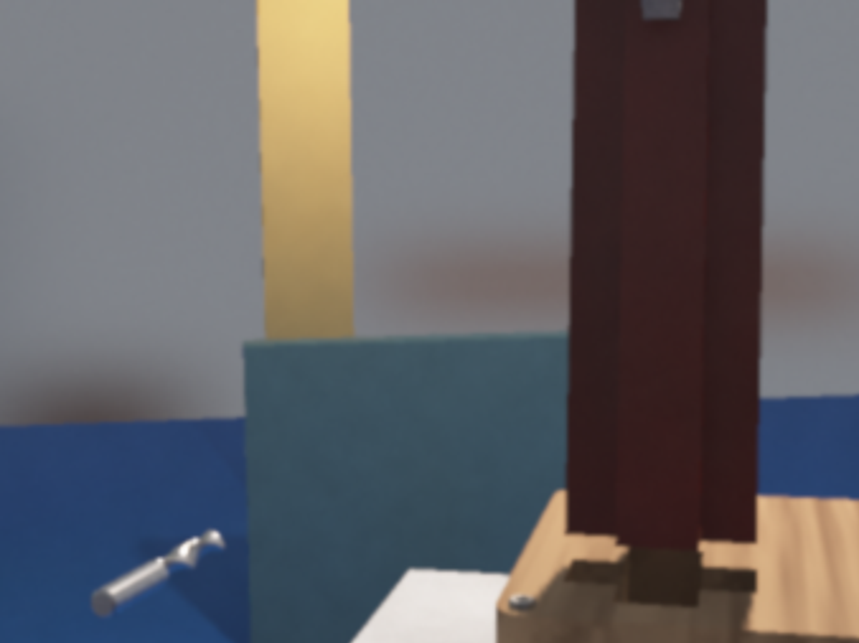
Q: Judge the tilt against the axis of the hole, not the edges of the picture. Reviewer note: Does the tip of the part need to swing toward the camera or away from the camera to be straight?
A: The tip needs to swing 6° away from the camera.
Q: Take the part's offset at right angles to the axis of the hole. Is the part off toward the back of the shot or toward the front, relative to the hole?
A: Toward the back
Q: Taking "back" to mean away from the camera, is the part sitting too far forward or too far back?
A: too far back
